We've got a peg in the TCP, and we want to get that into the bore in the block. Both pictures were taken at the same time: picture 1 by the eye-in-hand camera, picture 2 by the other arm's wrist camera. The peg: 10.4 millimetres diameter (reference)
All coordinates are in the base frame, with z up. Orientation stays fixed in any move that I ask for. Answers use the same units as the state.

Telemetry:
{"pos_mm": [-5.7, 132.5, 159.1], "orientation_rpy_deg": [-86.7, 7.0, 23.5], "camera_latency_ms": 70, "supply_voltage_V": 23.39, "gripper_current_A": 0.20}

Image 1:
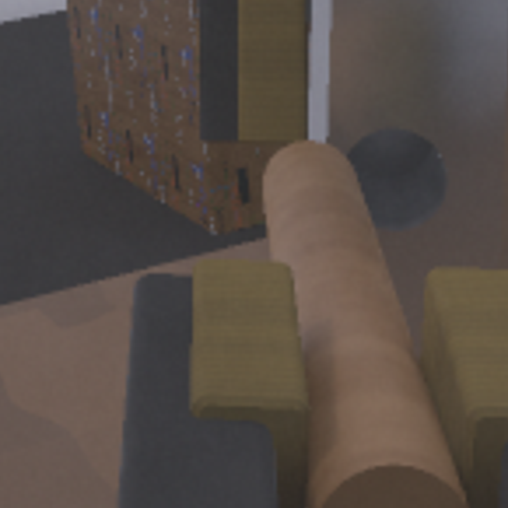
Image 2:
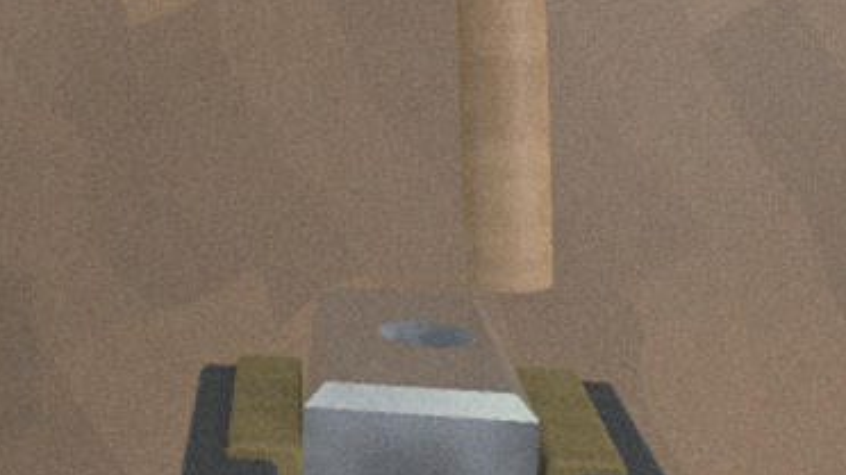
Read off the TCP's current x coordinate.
-5.7
